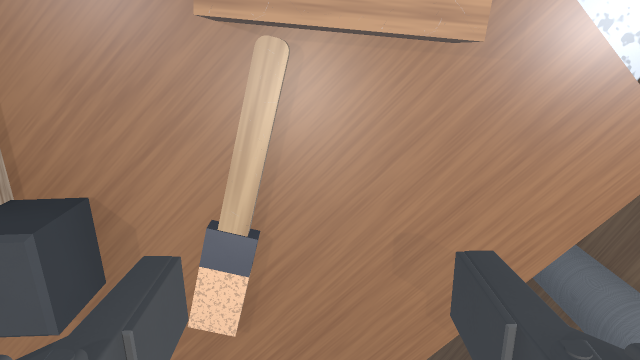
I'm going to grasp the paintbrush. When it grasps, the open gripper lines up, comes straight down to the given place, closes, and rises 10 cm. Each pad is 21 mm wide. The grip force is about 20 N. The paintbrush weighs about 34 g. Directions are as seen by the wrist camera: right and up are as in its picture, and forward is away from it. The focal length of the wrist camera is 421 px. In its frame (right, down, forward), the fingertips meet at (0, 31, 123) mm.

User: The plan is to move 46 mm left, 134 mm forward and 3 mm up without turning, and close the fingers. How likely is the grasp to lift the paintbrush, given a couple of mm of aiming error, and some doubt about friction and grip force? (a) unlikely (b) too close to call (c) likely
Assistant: c

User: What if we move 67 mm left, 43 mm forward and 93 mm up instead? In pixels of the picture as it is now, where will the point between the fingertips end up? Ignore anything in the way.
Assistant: (150, 21)

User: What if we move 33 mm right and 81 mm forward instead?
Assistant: (387, 244)

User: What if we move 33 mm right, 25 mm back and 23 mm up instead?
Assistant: (460, 216)

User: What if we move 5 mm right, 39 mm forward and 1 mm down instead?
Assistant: (331, 263)

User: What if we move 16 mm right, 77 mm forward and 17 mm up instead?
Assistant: (352, 210)

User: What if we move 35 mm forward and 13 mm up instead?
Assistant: (319, 227)
